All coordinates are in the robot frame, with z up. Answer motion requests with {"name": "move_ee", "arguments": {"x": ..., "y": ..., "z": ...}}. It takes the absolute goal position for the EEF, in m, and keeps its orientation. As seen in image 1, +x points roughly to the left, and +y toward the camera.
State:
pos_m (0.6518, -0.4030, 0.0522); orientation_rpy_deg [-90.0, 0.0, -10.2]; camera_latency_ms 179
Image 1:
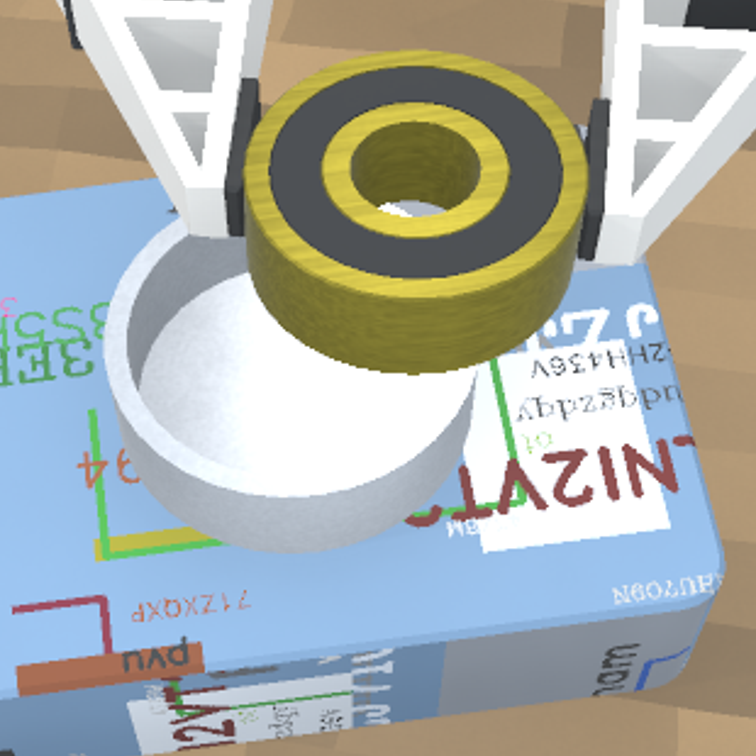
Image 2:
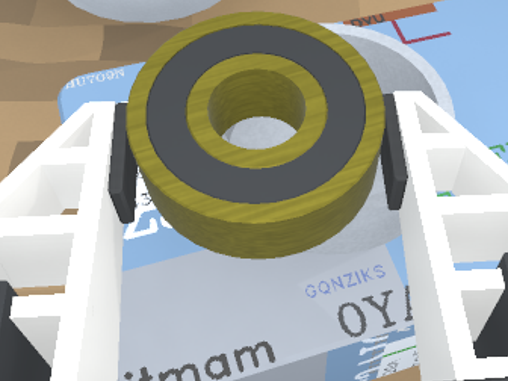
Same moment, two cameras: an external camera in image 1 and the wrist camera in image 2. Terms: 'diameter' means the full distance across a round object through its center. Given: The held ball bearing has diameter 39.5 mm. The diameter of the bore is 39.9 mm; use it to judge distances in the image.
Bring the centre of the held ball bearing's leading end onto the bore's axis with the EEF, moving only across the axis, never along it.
{"name": "move_ee", "arguments": {"x": 0.6668, "y": -0.3939, "z": 0.0522}}
